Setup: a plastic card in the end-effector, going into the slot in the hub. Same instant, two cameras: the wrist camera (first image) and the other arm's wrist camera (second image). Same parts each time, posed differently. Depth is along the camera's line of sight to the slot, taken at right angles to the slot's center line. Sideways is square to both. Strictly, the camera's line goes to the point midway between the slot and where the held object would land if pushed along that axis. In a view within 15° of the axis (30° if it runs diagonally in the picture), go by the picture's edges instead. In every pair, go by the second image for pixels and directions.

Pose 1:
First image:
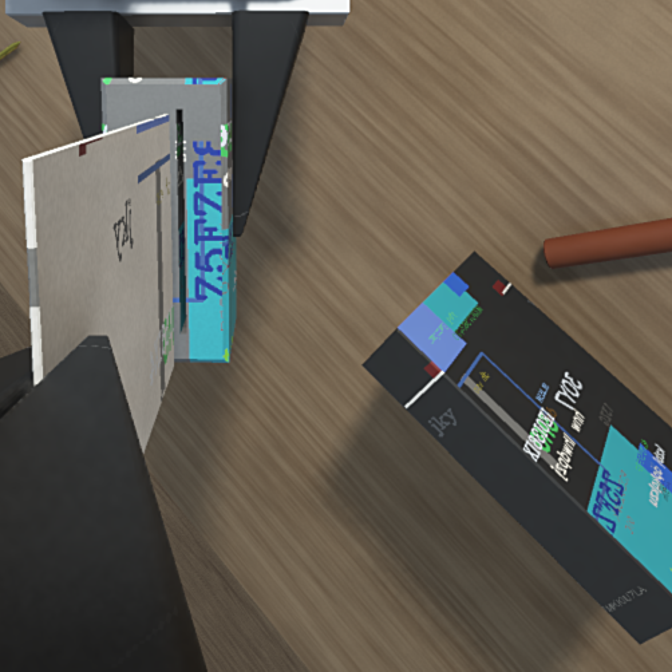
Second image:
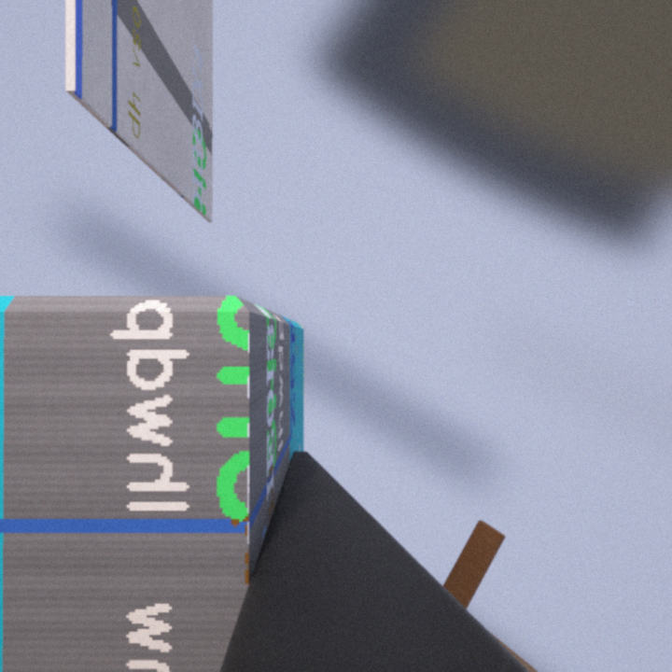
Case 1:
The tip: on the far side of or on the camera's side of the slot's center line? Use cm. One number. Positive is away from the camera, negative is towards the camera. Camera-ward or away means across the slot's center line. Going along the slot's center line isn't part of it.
0.00

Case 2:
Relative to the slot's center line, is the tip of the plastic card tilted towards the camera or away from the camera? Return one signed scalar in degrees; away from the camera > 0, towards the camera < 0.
0

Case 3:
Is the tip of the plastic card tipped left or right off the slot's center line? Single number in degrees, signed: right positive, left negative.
0
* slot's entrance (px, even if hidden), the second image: (165, 314)
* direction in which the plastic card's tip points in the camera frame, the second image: [0.00, 1.00, -0.01]

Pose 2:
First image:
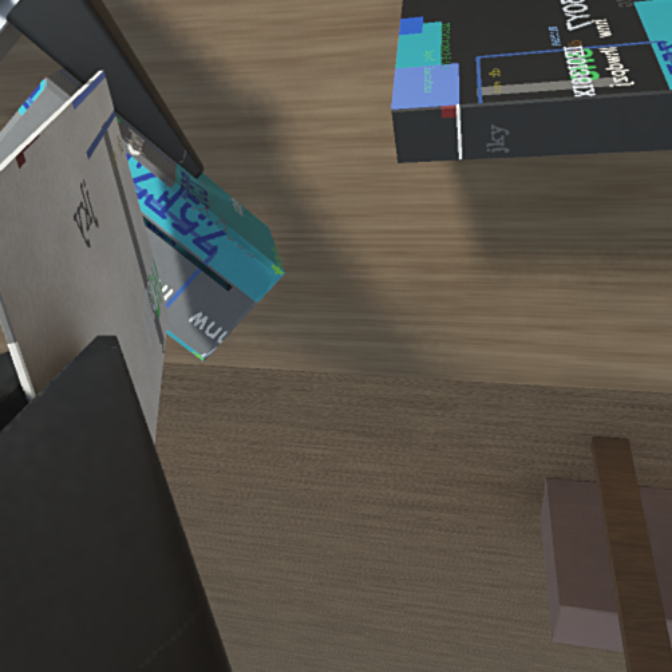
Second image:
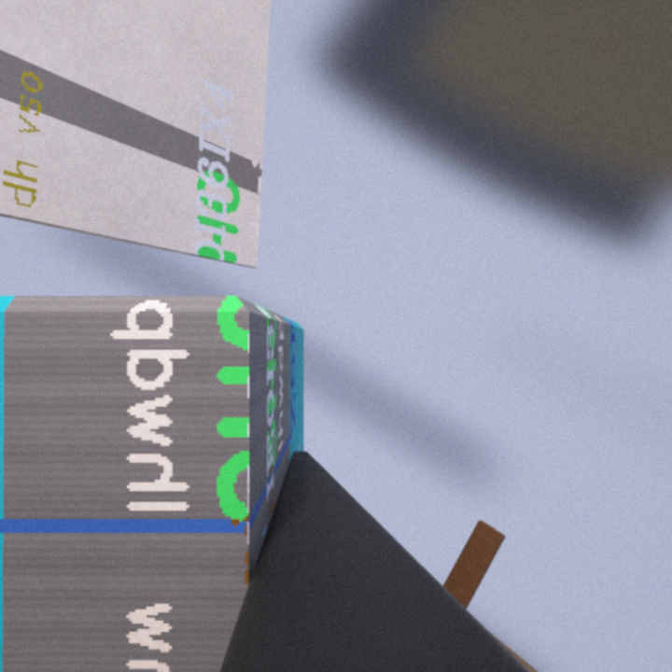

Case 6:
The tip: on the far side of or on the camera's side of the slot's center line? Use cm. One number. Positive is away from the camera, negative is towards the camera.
-0.21

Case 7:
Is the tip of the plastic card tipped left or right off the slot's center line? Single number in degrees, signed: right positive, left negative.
-3
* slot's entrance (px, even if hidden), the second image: (165, 314)
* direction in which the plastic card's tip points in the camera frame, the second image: [-0.05, 1.00, -0.02]
